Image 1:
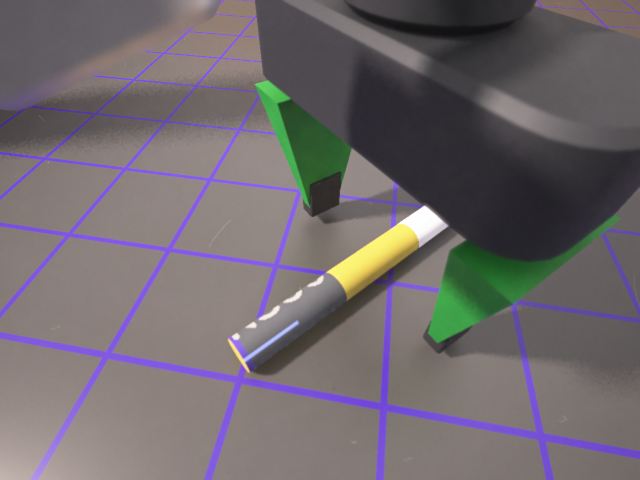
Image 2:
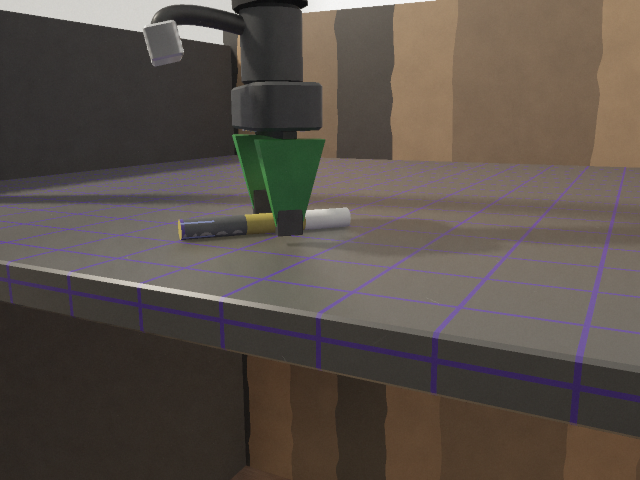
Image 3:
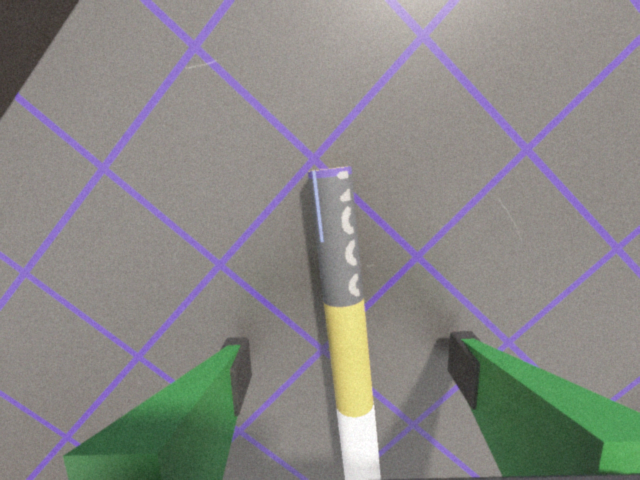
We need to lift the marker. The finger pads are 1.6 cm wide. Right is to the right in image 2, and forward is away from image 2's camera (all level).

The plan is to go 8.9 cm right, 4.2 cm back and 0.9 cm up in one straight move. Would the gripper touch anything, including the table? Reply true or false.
true
